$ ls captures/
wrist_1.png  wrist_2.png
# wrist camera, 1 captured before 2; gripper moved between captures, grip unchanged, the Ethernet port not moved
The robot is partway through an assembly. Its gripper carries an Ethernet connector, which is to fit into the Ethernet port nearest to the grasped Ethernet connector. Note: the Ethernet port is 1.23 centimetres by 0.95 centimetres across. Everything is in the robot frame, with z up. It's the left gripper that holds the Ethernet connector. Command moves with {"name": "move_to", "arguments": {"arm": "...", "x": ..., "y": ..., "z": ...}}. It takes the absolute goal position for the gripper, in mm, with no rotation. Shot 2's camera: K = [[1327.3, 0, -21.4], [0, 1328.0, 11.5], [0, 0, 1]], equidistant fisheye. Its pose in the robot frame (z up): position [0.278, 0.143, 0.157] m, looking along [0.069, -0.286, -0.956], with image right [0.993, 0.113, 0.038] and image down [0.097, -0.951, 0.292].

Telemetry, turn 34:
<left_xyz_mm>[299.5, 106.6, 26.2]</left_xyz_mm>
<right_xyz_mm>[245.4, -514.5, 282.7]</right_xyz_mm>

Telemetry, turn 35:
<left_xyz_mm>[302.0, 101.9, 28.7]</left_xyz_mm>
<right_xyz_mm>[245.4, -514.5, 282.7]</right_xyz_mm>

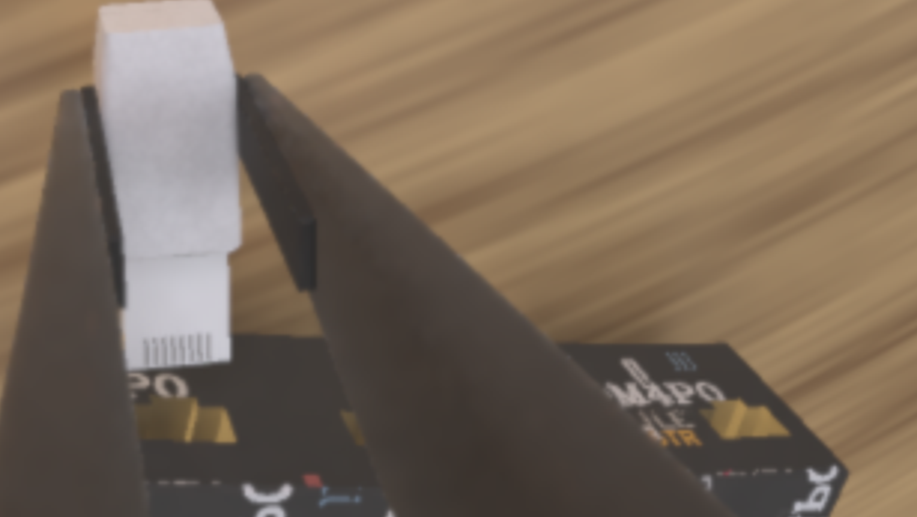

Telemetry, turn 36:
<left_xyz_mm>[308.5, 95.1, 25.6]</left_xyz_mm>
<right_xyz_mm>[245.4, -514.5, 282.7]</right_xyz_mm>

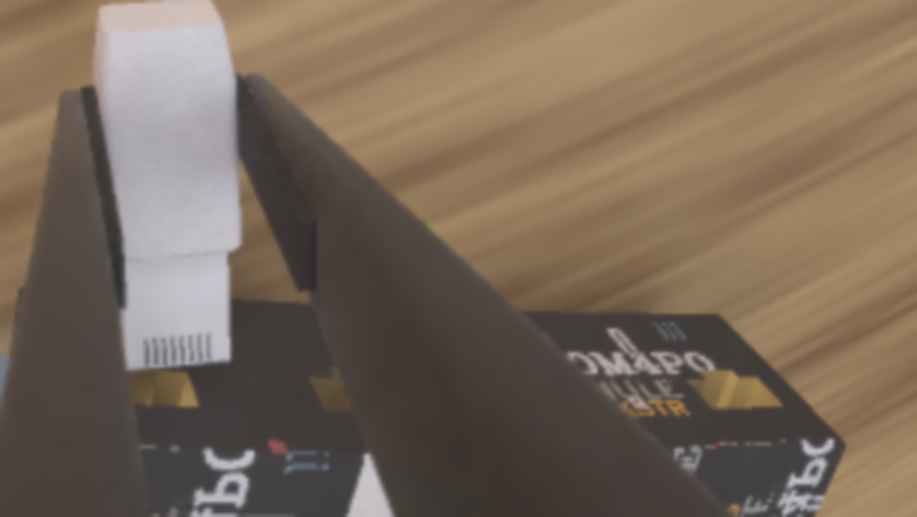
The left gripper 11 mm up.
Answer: {"name": "move_to", "arguments": {"arm": "left", "x": 308.5, "y": 95.1, "z": 36.6}}

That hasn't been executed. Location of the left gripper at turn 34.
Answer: [299.5, 106.6, 26.2]
